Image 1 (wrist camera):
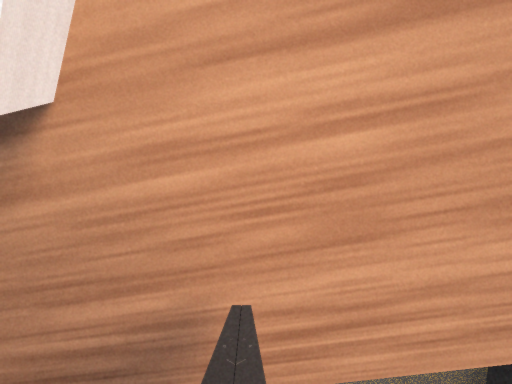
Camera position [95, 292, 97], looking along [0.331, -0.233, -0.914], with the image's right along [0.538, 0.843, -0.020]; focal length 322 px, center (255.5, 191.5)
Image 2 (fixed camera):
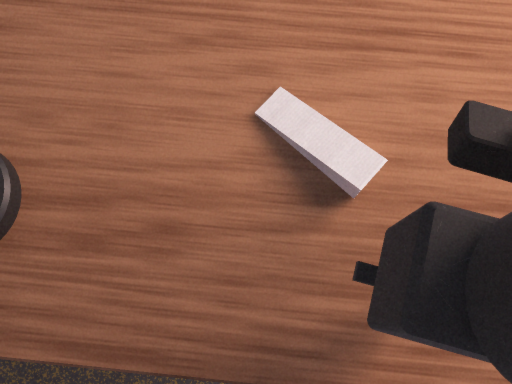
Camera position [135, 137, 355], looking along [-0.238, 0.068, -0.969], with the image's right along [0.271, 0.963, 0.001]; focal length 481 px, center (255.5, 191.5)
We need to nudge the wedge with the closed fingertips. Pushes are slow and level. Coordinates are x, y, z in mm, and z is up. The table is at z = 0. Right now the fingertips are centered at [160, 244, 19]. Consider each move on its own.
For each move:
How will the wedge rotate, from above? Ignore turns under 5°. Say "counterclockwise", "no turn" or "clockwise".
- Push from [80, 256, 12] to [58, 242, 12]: no turn
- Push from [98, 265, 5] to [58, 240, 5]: no turn
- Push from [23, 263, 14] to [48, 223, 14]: clockwise
